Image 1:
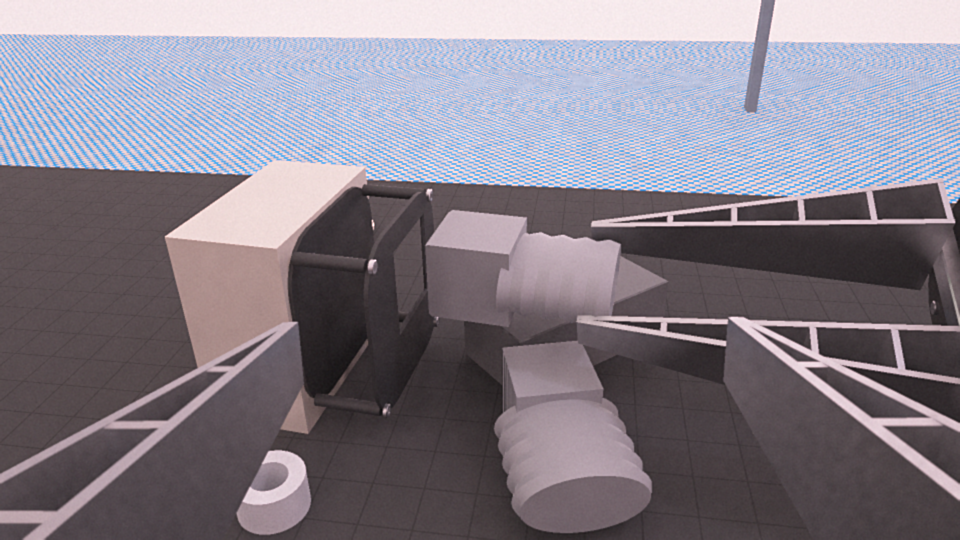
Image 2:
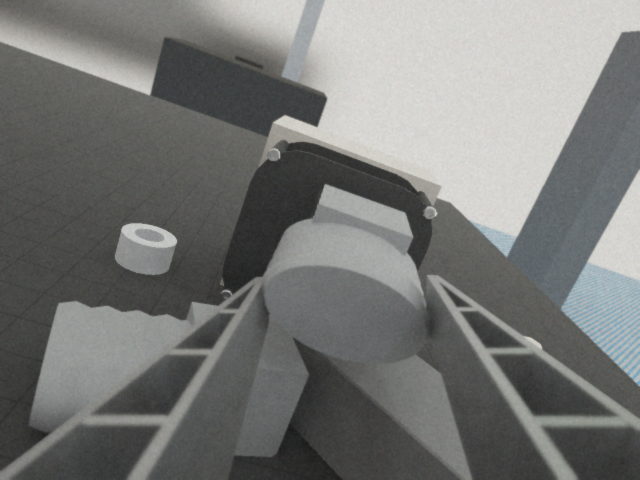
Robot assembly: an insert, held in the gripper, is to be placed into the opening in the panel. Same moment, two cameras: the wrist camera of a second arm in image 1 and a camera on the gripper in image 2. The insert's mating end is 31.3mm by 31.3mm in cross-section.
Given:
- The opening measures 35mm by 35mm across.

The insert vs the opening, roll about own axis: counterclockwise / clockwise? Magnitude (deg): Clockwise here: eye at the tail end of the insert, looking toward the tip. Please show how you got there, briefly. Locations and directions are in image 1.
Across its tip, its midline runs from [437, 228] to [440, 293]
Matched to the opening, that would run from [437, 227] to [440, 293]
So it's rolled about 1° counterclockwise
=> 1° counterclockwise
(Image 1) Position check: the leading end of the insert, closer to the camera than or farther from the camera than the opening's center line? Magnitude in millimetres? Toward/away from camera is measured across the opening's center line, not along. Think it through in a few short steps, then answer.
Image 1: tip at [439, 261], opening at [412, 272]
Image 2: tip at [350, 235], opening at [348, 244]
Let g be the gap along the axis, d the offset away from image 1's camera, and s the offset downward in image 1
s ≈ -5.5 mm
In image 1 it looks 10.0 mm out along the axis: 0.95 g + 0.31 d = 10.0
In image 2 it looks 0.8 mm across the axis (right is positive): 0.64 d - 0.76 s = 0.8
Solving: g = 12.2 mm, d = -5.3 mm
=> 5.3 mm closer
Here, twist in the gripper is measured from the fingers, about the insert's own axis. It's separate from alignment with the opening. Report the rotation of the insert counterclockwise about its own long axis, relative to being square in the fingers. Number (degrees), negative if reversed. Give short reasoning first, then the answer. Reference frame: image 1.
Across its tip, its midline runs from [437, 228] to [440, 293]
Square in the fingers, that would run from [433, 236] to [444, 285]
So it's rolled about 21° clockwise
=> -21
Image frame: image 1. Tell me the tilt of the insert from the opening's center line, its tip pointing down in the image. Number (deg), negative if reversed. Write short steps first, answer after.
Tip at [439, 261]
50 mm back along its center line: [564, 276]
If it were straight, that would be at [564, 274]
The difference has a component of 2.1 px down in the image
At about 2.63 px/mm, that's 2.1 / 2.63 = 0.8 mm
Its tail end leans asin(0.8 / 50) = 1° that way, so its tip points up in the image
=> -1
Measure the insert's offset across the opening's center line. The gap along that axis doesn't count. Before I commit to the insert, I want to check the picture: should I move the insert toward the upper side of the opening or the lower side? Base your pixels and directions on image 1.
Move it toward the lower side in the picture.
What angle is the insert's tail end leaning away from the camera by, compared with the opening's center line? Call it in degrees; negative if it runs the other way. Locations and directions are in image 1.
0
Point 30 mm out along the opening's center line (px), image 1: [483, 280]
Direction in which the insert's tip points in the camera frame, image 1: [-0.96, -0.12, 0.24]
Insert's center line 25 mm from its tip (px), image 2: [349, 257]
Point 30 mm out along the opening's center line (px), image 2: [347, 270]
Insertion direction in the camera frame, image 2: [0.06, -0.30, 0.95]
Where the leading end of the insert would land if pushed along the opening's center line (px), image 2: [350, 226]
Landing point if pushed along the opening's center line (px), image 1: [409, 258]
